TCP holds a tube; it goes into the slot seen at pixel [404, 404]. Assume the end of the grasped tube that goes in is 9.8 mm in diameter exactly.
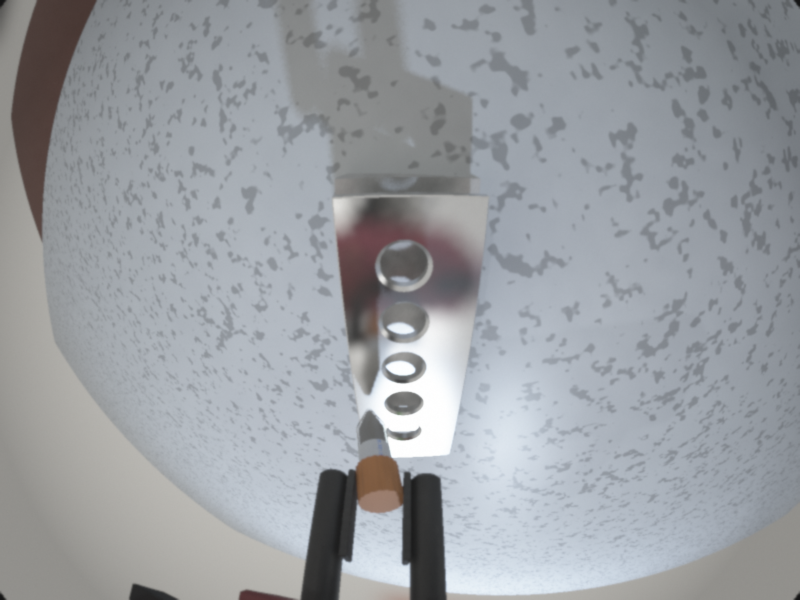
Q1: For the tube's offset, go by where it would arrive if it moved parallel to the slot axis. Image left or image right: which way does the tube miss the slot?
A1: Image left
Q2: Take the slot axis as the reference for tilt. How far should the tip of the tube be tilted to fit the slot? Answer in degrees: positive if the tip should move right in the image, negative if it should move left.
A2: +7°
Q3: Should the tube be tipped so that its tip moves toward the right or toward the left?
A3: Its tip should move toward the right.
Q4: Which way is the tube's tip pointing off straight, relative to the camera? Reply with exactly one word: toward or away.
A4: away
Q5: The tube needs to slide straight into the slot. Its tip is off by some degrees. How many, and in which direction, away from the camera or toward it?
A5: 10 degrees, away from the camera.
